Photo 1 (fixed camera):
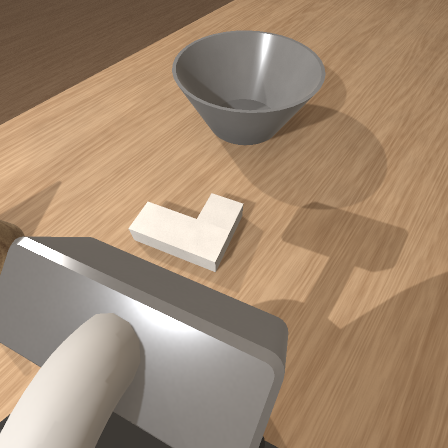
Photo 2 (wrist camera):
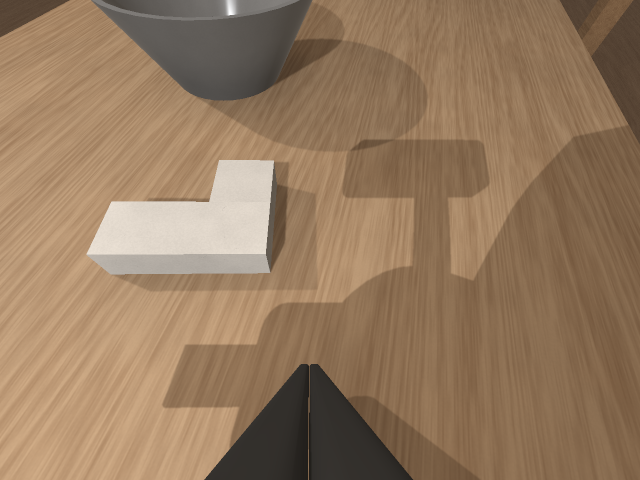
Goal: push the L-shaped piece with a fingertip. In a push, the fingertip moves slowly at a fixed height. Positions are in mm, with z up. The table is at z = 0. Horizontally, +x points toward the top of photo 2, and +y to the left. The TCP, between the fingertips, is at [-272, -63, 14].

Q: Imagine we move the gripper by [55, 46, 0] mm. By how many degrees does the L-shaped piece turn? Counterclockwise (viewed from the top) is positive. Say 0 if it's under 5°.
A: 0
